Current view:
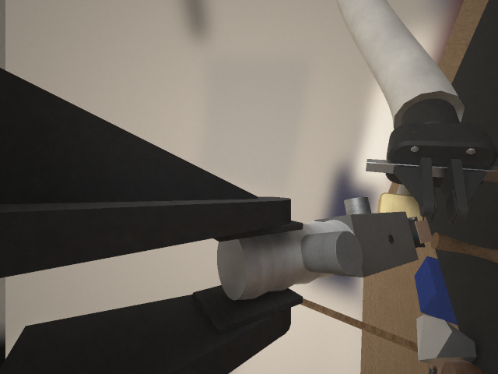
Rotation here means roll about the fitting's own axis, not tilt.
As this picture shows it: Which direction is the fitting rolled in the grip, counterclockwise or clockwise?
counterclockwise
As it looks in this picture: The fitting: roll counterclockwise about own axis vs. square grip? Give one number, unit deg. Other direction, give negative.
15
